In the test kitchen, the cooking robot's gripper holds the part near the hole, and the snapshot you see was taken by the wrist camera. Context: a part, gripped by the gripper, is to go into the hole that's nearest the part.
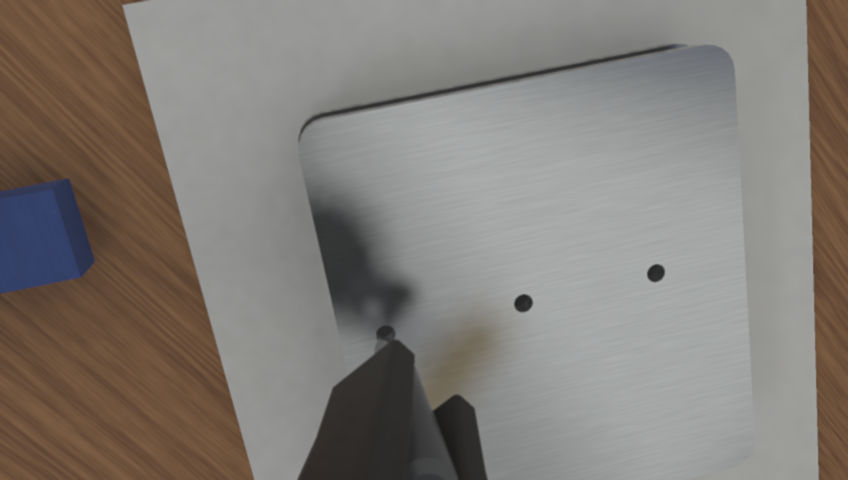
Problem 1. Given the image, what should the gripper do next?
Move the part 2 mm right. Then push it straight in.
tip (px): (380, 339)
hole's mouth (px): (385, 334)
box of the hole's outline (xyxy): [375, 325, 395, 343]
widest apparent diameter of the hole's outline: 20 px
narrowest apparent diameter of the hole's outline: 18 px
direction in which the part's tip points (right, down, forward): [-0.17, -0.28, 0.95]
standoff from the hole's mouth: 1 mm
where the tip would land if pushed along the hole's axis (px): (379, 336)
